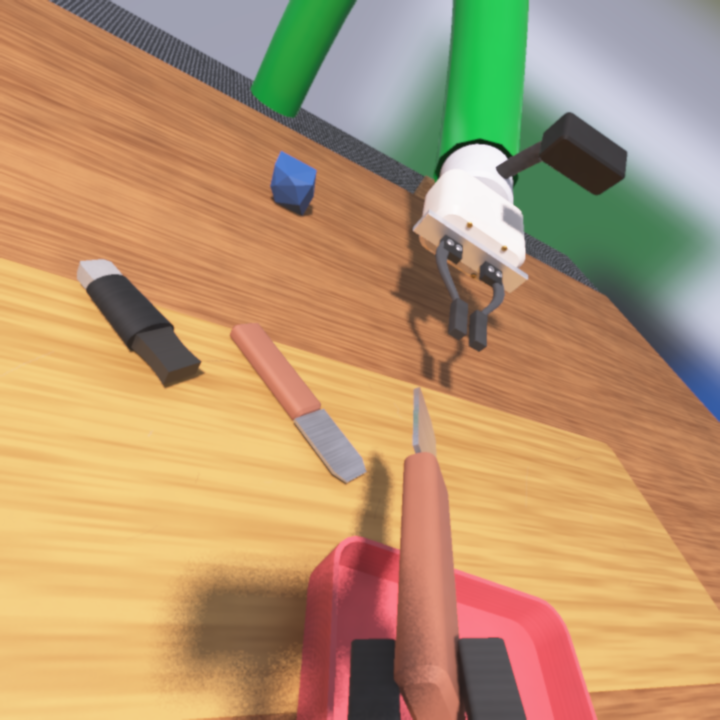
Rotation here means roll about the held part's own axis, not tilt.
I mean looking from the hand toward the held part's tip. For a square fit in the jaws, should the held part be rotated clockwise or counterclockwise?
Clockwise
